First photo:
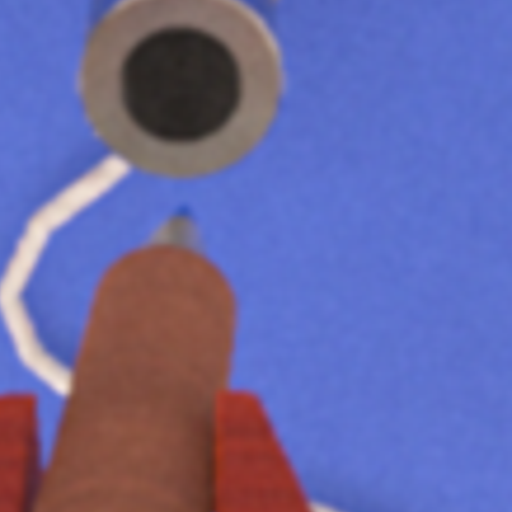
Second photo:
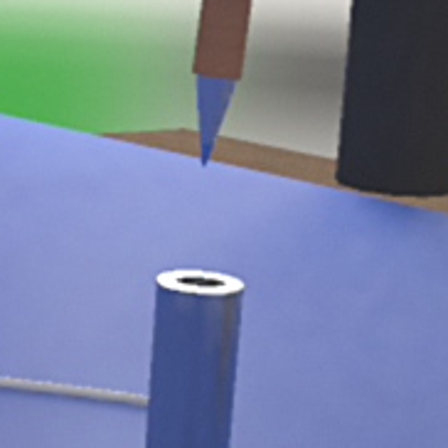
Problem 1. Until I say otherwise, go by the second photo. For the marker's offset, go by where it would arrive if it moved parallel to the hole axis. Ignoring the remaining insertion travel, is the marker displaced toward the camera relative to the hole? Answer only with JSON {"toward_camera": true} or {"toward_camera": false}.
{"toward_camera": false}
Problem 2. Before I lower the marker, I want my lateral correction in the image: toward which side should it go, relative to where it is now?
The right.
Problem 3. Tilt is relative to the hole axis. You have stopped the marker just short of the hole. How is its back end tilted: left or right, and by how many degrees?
Right, 4°
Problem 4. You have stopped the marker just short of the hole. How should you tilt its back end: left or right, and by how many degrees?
Left, 4°
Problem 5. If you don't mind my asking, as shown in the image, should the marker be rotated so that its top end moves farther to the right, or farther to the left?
Its top end should move 4° farther to the left.
